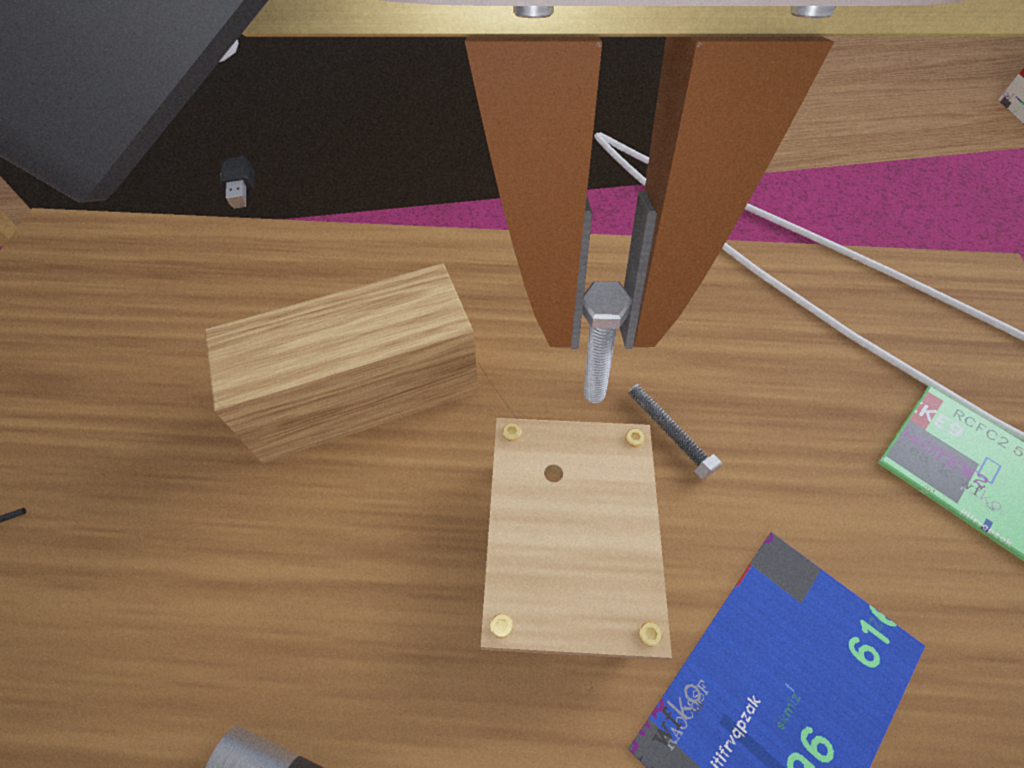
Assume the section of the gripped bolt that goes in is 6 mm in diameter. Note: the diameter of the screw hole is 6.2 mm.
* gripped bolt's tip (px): (594, 393)
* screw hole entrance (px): (553, 473)
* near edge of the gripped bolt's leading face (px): (592, 403)
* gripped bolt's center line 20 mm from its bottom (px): (599, 356)
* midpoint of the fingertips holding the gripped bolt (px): (598, 336)
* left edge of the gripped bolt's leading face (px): (584, 391)
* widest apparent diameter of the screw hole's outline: 19 px
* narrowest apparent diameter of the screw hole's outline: 18 px
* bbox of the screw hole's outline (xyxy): [544, 464, 563, 482]
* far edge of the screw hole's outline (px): (555, 464)
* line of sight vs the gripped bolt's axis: 27 degrees
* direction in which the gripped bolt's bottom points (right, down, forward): [0.08, 0.49, 0.87]
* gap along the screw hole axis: 39.7 mm
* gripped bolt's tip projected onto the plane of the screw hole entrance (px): (578, 454)
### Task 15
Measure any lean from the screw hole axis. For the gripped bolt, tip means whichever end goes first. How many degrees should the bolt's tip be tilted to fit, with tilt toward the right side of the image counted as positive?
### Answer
-4°
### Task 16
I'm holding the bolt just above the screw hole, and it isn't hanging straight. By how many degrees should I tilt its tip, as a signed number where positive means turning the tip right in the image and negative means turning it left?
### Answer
-4°
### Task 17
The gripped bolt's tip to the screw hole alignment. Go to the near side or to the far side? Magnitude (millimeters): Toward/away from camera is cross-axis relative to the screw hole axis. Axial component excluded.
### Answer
near side, 8.6 mm
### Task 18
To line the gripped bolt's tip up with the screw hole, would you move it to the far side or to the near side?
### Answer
near side
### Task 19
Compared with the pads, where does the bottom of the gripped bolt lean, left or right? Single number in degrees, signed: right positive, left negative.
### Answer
+4
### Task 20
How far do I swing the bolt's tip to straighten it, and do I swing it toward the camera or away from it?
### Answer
4°, toward the camera
